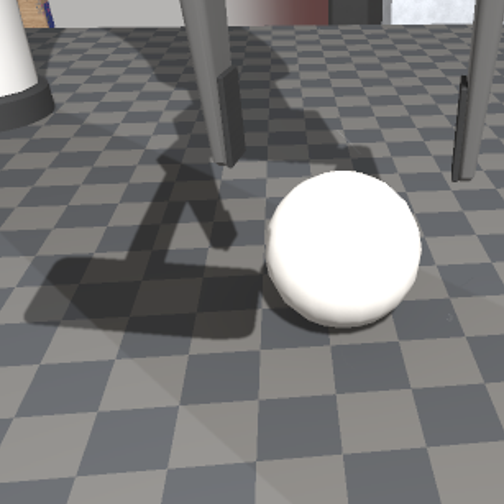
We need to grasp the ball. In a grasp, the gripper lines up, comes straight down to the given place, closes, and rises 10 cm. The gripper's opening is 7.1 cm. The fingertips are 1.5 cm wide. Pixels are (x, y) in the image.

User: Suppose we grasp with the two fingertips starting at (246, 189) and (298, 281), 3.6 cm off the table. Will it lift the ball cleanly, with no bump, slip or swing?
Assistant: No.
